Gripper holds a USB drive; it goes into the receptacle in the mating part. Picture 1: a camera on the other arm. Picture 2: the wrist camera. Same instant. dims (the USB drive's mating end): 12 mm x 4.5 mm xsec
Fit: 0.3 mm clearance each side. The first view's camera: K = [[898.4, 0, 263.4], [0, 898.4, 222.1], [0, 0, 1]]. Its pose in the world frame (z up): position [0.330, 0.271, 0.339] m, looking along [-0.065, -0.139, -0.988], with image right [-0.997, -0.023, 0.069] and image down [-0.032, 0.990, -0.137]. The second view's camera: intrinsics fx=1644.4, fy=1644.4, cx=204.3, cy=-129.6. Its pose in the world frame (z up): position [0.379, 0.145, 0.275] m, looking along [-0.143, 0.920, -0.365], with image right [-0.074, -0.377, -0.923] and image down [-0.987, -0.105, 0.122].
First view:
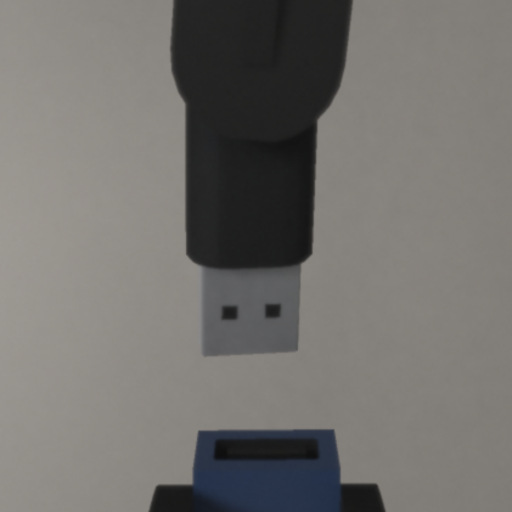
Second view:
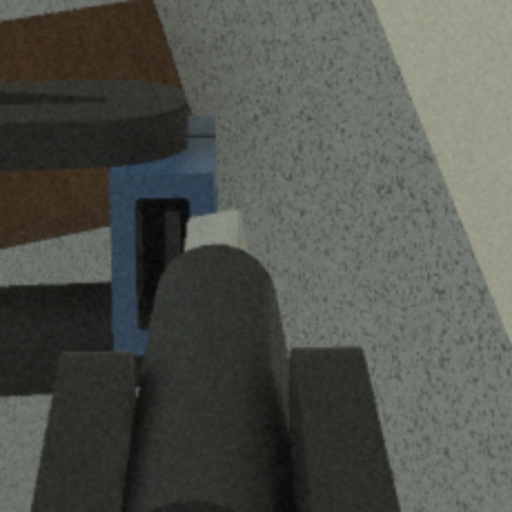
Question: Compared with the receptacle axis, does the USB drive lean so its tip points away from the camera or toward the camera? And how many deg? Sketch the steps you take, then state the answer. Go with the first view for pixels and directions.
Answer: If it were straight, the USB drive would be seen about 67° from end-on
It's seen about 66° from end-on
Its back end leans 67 - 66 = 1° toward the camera, so its tip points away from the camera
=> Away, 1 degree
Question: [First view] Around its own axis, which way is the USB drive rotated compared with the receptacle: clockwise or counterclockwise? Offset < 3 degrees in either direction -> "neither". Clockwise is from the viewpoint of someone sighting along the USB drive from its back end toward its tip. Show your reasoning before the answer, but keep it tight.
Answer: Across its tip, its midline runs from (199, 350) to (294, 345)
Matched to the receptacle, that would run from (199, 346) to (295, 348)
So it's rolled about 10° counterclockwise
=> Counterclockwise
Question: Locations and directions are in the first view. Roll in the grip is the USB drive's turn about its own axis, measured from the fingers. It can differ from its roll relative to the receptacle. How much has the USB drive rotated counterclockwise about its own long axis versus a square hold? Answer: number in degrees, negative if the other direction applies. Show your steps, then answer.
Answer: Across its tip, its midline runs from (199, 350) to (294, 345)
Square in the fingers, that would run from (199, 346) to (295, 348)
So it's rolled about 10° counterclockwise
=> 10
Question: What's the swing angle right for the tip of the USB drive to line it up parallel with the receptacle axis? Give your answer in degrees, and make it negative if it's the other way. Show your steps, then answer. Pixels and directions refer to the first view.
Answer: Tip at (247, 347)
20 mm back along its center line: (250, 192)
If it were straight, that would be at (245, 191)
The difference has a component of 5.0 px right
At about 8.42 px/mm, that's 5.0 / 8.42 = 0.6 mm
Its back end leans asin(0.6 / 20) = 2° that way, so its tip points left
=> 2
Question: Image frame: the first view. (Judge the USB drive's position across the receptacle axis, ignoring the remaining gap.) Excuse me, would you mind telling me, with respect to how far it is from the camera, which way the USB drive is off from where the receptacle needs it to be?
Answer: Too far from the camera
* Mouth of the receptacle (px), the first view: (266, 449)
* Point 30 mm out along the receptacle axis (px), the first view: (264, 209)
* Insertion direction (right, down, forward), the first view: [0.01, 0.97, 0.26]
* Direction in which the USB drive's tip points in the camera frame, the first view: [-0.02, 0.96, 0.28]
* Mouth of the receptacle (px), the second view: (163, 264)
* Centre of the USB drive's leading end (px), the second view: (227, 278)
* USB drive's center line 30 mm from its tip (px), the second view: (216, 439)
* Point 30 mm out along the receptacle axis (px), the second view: (147, 395)
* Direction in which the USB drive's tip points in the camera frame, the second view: [0.04, -0.12, 0.99]
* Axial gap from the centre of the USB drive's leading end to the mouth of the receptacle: 10.8 mm
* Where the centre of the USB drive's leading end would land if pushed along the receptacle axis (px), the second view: (227, 240)
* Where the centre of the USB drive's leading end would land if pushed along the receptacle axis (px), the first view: (248, 425)
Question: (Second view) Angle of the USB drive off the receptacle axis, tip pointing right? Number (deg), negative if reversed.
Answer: 1
